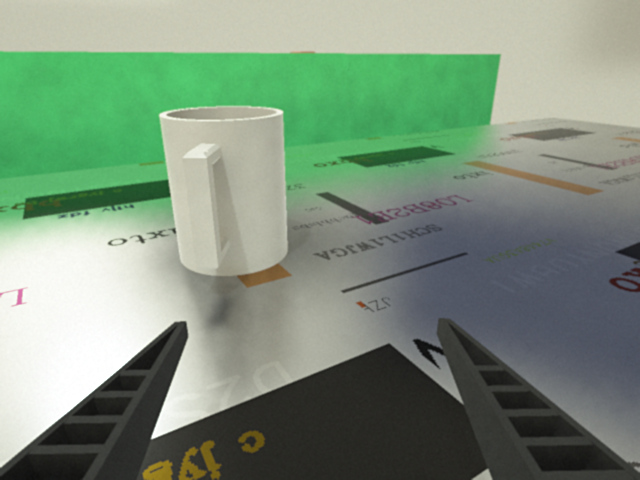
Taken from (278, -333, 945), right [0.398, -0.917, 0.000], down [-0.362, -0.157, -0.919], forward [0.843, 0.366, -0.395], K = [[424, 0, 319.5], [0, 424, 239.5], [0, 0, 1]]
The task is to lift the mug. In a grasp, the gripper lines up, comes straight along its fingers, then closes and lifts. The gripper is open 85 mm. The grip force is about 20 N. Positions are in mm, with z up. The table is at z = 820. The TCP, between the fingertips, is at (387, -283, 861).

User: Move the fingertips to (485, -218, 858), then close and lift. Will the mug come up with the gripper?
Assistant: No.

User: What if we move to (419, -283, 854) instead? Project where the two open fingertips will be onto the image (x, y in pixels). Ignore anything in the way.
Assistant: (240, 302) and (448, 300)

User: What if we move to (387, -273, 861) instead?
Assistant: (164, 322) and (408, 319)
